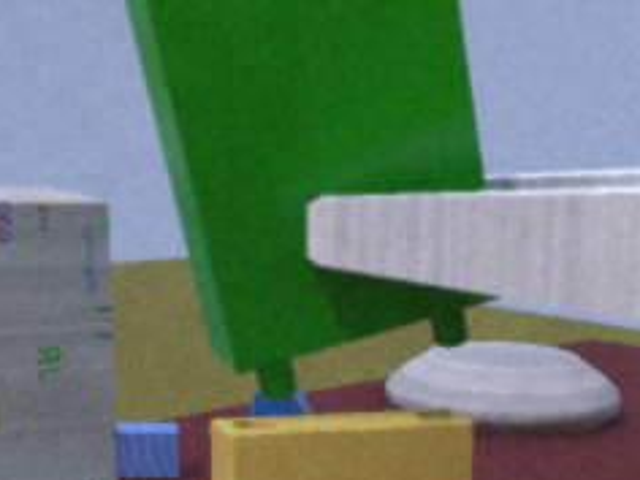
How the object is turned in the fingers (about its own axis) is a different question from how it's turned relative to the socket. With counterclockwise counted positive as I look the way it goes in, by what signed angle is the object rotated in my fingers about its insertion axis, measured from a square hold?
22°
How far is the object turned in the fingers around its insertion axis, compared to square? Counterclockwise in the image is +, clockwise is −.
22°
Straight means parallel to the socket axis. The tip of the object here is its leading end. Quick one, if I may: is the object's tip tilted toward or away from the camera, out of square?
Away
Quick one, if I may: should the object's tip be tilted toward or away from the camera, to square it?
Toward
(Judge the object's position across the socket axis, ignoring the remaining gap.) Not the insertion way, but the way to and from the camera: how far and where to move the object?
9 mm closer to the camera
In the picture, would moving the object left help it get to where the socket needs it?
Yes
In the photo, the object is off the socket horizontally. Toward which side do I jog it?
The left side
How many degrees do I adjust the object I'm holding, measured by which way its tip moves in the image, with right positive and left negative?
-11°
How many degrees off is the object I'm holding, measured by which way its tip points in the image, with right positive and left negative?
11°
